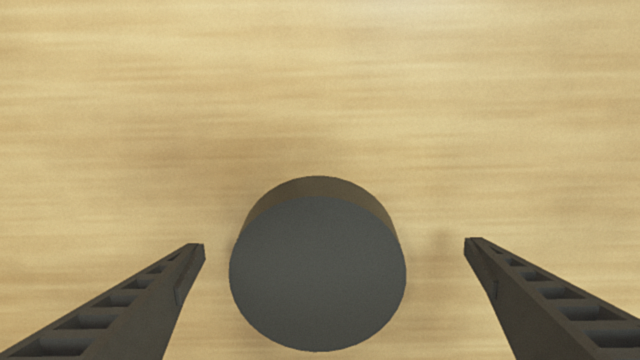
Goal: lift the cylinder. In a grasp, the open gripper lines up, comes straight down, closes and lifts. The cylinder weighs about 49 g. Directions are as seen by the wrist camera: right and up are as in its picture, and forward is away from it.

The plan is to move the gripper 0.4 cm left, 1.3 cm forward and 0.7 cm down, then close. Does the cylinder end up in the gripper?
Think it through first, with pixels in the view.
Open fingertips: (203, 265) and (440, 260)
Their height above the table: 1.3 cm
Way in: clear.
The fingers overlap it by 0.7 cm from their tips.
Width at the pads: 5.7 cm
Once gripped, the pads press on it head-on.
Weight: about 49 g
Center of mass: (317, 263), 0.2 cm horizontally from the middle of where it's gripped
The pads can hold that.
Answer: Yes.

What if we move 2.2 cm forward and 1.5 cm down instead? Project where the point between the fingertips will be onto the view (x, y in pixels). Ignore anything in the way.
(331, 281)
